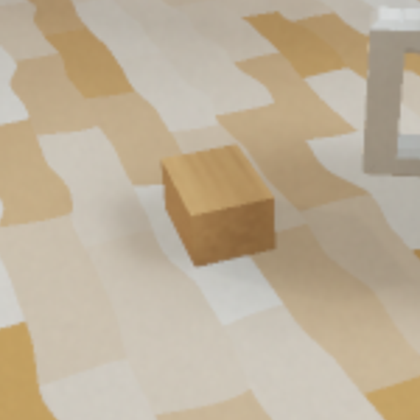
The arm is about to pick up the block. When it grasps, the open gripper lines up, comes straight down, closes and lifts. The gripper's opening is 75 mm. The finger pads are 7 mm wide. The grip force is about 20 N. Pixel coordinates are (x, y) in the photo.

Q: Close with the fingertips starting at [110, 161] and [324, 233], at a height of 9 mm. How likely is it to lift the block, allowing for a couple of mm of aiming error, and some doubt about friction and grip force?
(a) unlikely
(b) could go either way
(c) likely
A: b
